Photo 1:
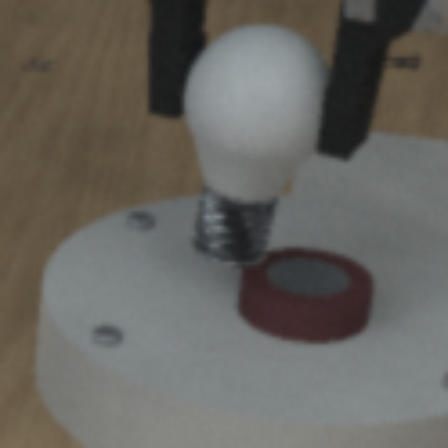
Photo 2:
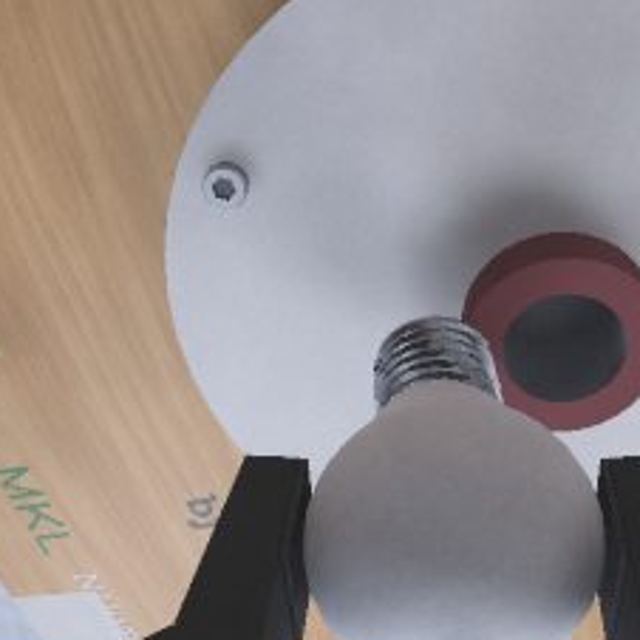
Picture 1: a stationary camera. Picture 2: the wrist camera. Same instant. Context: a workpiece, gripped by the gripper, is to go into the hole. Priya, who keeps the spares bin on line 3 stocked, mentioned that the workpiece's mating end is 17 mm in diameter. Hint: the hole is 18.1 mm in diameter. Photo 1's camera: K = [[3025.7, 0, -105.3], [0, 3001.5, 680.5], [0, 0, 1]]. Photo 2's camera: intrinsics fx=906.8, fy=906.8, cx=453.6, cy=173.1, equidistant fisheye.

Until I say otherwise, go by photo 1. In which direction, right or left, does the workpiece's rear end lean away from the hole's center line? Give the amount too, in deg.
4 degrees right
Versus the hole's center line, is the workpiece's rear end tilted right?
yes
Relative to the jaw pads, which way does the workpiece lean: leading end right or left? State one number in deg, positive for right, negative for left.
-5
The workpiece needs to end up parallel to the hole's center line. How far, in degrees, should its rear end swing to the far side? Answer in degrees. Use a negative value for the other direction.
1
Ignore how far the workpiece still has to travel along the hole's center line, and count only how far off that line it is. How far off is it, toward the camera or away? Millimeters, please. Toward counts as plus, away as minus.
-4.5 mm
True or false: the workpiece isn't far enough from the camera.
False
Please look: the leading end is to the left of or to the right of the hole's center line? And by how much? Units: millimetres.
18.1 mm left
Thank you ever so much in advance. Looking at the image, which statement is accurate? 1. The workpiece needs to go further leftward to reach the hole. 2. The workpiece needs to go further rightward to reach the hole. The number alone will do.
2
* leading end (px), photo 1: (227, 251)
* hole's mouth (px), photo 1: (308, 277)
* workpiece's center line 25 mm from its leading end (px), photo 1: (249, 149)
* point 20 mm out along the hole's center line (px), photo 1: (320, 194)
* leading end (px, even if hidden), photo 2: (433, 365)
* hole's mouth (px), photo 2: (564, 350)
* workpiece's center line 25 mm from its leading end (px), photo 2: (446, 477)
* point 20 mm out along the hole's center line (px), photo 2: (582, 433)
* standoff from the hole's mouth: 1.9 mm
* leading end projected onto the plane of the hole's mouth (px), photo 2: (433, 358)
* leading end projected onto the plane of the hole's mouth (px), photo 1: (226, 258)
